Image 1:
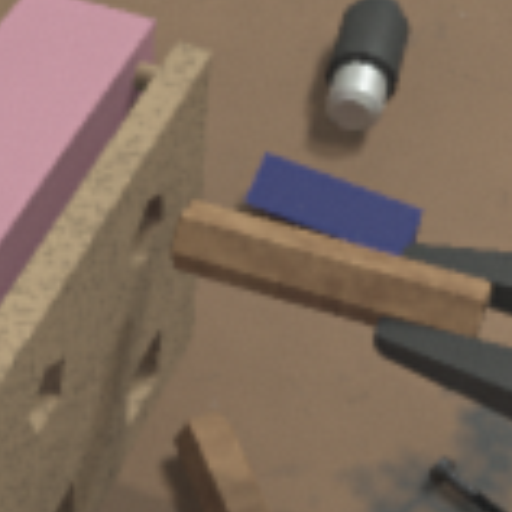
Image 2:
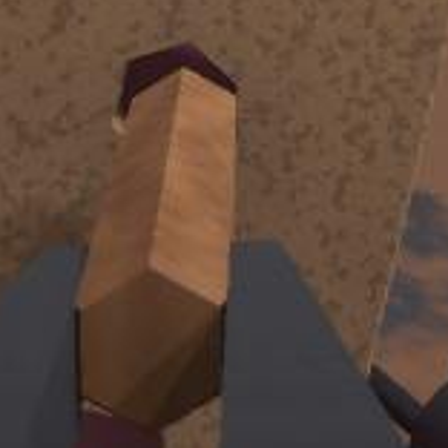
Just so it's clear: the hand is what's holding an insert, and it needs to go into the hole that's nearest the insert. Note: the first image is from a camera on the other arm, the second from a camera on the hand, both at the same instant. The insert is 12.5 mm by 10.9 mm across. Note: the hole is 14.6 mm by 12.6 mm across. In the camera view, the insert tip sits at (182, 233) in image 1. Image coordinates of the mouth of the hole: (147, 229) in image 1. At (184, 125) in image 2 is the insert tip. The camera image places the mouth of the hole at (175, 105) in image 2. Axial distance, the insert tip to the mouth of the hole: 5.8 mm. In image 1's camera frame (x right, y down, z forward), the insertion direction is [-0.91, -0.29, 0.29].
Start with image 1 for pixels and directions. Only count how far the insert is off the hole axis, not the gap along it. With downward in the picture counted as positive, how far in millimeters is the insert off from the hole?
-1.1 mm

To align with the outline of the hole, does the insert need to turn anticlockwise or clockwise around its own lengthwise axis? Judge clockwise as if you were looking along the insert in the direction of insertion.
Clockwise

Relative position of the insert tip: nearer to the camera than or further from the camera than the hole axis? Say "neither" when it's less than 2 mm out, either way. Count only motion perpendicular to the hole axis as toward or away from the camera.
neither

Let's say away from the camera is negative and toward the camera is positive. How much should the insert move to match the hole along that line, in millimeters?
+0.9 mm

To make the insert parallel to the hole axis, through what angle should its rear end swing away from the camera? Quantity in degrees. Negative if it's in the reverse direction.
1

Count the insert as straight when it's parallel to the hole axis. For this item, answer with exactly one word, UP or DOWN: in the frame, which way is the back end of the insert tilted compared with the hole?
UP

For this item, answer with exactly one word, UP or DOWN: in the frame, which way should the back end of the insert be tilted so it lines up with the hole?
DOWN
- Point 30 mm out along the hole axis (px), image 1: (310, 282)
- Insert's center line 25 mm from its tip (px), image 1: (318, 272)
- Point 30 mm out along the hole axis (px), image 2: (150, 210)
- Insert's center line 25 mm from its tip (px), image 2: (172, 207)
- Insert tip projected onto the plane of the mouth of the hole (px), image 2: (188, 108)
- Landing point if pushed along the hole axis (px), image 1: (151, 223)

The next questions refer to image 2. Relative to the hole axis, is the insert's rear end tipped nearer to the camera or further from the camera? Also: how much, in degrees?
2° nearer
